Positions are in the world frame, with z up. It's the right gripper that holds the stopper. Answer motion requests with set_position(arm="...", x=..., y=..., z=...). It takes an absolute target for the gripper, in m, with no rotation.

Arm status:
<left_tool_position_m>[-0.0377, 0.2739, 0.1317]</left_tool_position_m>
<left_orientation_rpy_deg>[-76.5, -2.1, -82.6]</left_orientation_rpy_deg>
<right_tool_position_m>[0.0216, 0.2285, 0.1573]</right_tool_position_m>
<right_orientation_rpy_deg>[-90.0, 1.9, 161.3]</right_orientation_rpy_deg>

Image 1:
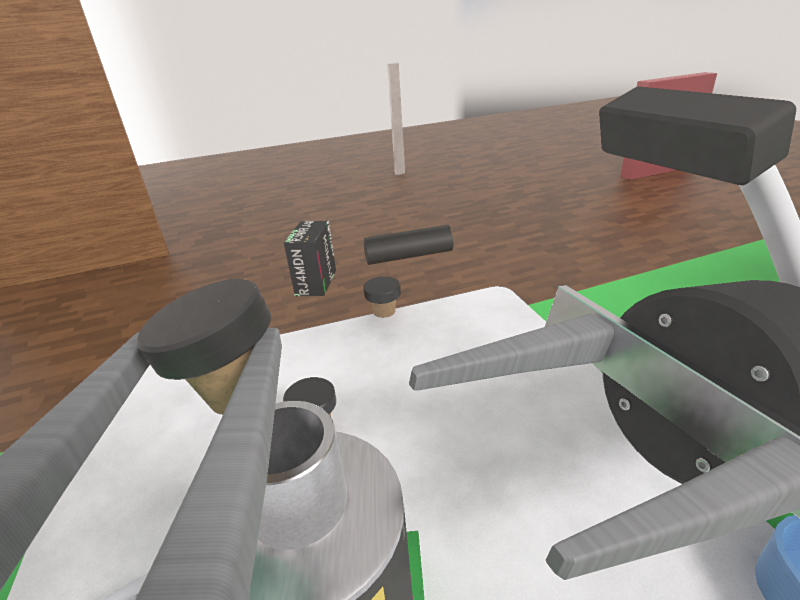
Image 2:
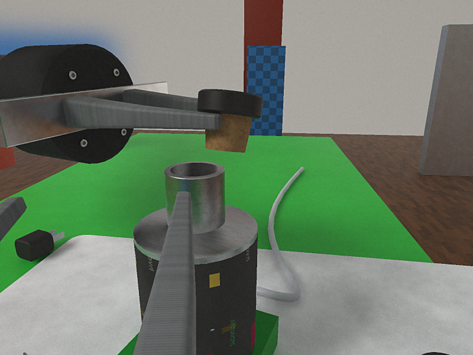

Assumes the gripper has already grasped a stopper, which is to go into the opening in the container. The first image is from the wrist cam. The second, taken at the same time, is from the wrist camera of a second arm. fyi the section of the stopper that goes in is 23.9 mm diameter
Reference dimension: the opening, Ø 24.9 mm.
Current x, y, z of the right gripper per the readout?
[0.0216, 0.2285, 0.1573]
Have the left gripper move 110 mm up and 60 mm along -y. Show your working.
Now at [-0.0377, 0.2739, 0.1317]
Move by [0.0000, -0.0600, 0.1100]
x: -0.0377 + 0.0000 = -0.0377
y: 0.2739 - 0.0600 = 0.2139
z: 0.1317 + 0.1100 = 0.2417
Answer: set_position(arm="left", x=-0.0377, y=0.2139, z=0.2417)
